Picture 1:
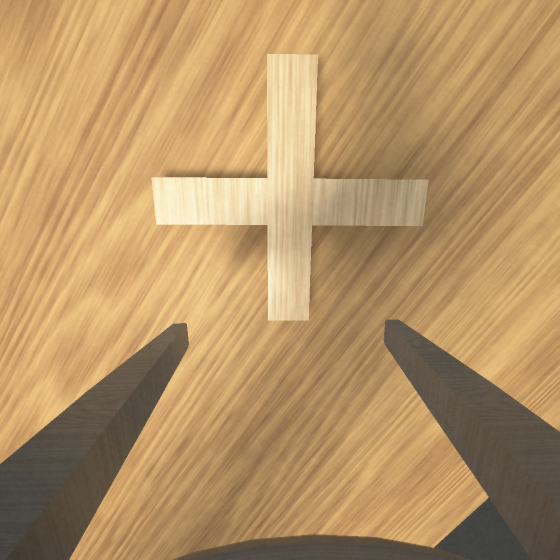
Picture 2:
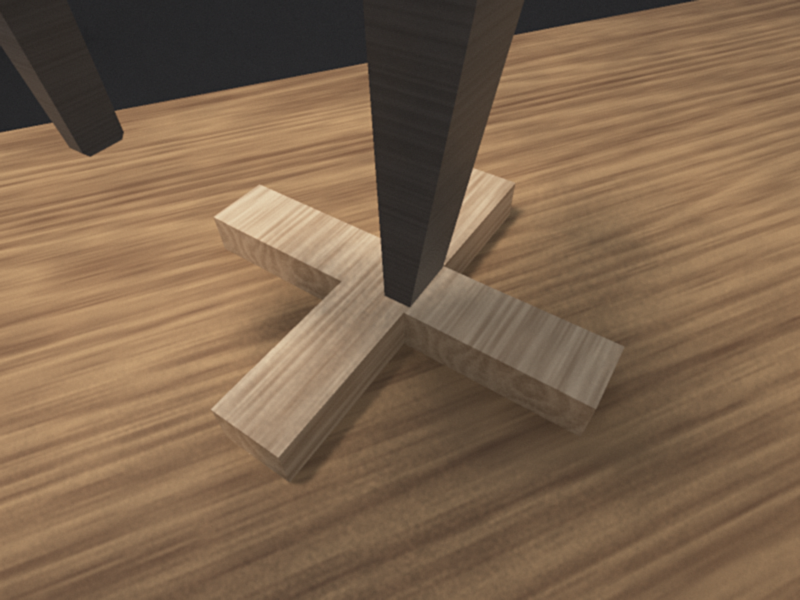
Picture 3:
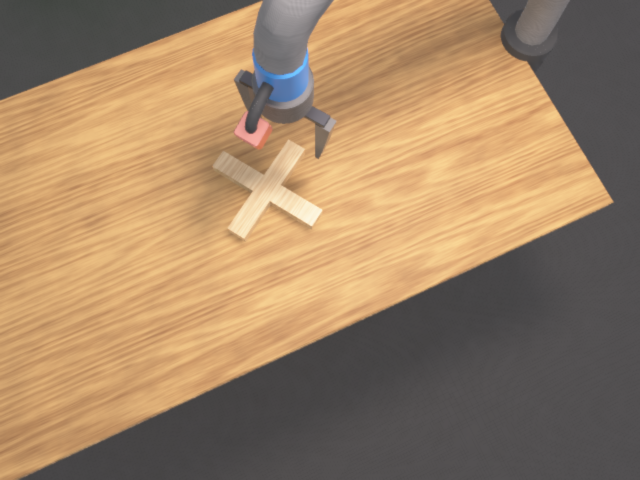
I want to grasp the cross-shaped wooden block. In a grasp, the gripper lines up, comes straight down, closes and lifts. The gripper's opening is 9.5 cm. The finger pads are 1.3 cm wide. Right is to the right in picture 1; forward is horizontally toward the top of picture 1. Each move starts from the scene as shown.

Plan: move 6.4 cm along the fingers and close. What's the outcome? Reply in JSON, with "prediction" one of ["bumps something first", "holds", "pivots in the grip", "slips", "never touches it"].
{"prediction": "never touches it"}

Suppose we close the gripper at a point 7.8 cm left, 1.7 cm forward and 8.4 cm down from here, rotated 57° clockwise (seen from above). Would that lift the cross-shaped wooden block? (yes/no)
no

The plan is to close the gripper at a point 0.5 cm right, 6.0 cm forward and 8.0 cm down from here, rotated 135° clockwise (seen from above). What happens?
It's held firmly, and lifts cleanly.

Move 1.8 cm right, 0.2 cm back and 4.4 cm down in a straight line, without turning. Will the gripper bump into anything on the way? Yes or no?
No

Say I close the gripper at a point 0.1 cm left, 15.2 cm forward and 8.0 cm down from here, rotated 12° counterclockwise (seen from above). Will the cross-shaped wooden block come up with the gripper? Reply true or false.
false

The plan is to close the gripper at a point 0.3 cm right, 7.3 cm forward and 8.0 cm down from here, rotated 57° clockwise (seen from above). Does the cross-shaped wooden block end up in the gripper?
Yes

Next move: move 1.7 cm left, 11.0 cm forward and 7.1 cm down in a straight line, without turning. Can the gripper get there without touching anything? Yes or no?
Yes

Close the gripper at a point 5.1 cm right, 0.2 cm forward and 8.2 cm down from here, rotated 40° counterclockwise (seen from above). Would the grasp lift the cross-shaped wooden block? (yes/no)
no

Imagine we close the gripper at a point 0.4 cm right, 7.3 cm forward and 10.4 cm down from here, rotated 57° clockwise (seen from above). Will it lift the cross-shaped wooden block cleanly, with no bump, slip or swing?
No.

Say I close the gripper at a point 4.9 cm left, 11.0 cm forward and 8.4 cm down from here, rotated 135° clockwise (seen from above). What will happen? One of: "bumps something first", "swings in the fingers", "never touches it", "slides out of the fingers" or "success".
bumps something first
